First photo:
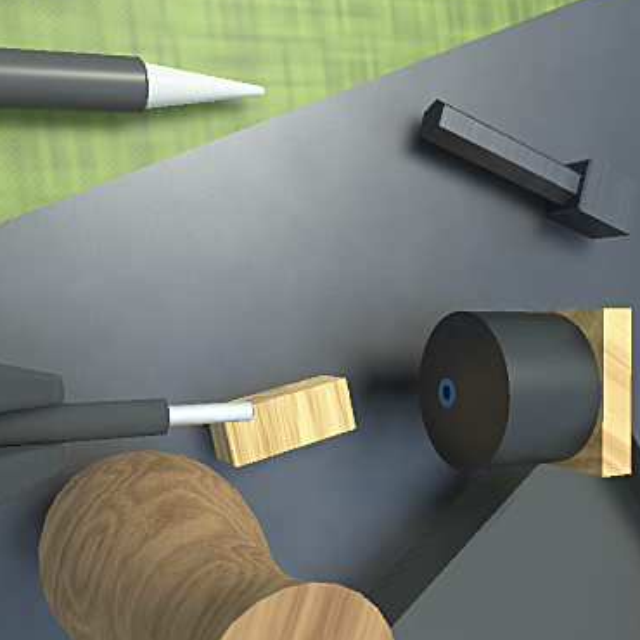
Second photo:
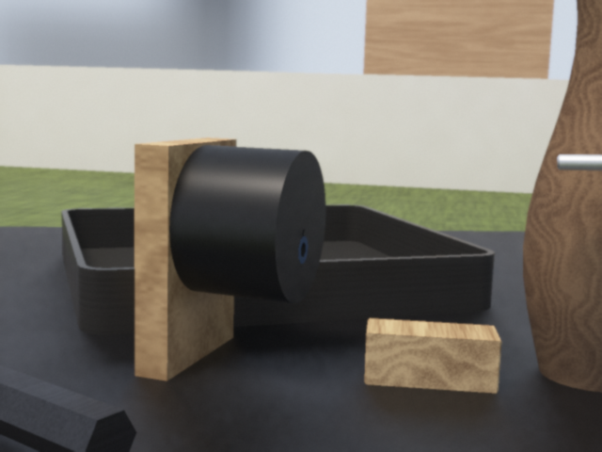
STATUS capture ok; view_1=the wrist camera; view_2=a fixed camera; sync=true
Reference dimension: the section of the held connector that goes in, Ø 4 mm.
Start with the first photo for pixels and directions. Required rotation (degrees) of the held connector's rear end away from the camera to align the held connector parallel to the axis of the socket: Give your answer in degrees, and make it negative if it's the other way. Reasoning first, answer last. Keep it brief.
If it were straight, the held connector would be seen about 70° from end-on
It's seen about 67° from end-on
Its rear end leans 70 - 67 = 3° toward the camera, so its tip points away from the camera
Final answer: 3

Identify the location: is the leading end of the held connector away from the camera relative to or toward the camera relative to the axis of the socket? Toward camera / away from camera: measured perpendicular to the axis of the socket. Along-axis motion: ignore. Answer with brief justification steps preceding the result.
The first photo: tip at [251, 410], socket at [446, 392]
The second photo: tip at [557, 162], socket at [303, 249]
Let g be the gap along the axis, d the offset away from the first photo's camera, and s the offset downward in the first photo
s ≈ 1.9 mm
In the first photo it looks 40.3 mm out along the axis: 0.84 g + 0.55 d = 40.3
In the second photo it looks -28.0 mm across the axis (down is positive): 0.95 d - 0.3 s = -28.0
Solving: g = 66.9 mm, d = -28.9 mm
Final answer: Toward
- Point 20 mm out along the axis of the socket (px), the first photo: [383, 395]
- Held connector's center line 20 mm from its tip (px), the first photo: [153, 417]
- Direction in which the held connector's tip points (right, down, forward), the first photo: [0.83, 0.01, 0.56]
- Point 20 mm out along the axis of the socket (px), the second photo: [371, 256]
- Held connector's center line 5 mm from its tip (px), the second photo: [578, 162]
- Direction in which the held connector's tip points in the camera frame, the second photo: [-0.95, -0.04, 0.32]
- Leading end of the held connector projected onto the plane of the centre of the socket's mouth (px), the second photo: [305, 148]
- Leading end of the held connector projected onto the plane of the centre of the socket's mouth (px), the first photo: [511, 397]
